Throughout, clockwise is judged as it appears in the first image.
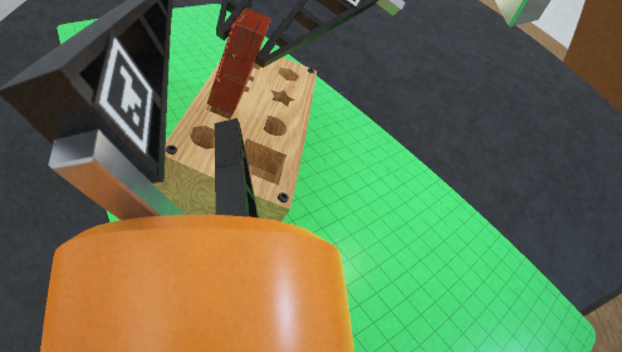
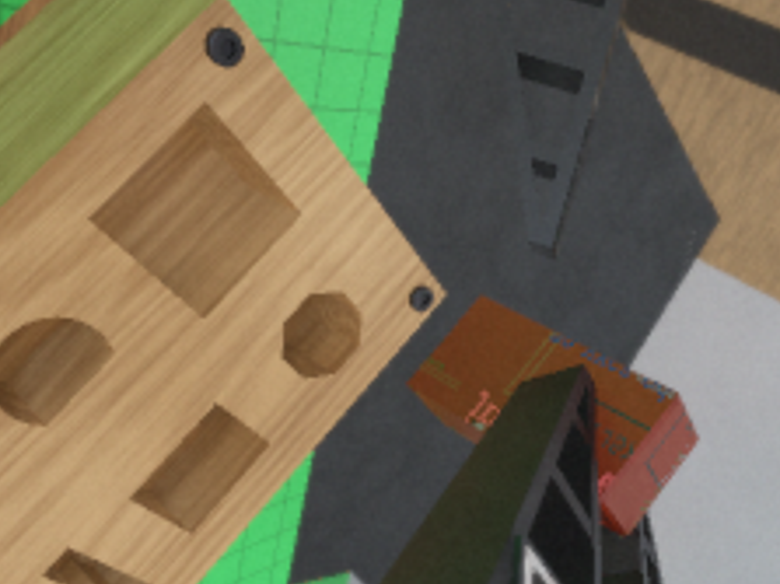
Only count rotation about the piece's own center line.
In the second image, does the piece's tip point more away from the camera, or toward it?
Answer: Away
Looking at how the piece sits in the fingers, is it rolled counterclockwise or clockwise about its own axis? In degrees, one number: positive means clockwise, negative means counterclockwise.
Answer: -8
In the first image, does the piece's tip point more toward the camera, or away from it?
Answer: Away
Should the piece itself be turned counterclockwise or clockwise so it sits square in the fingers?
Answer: Clockwise
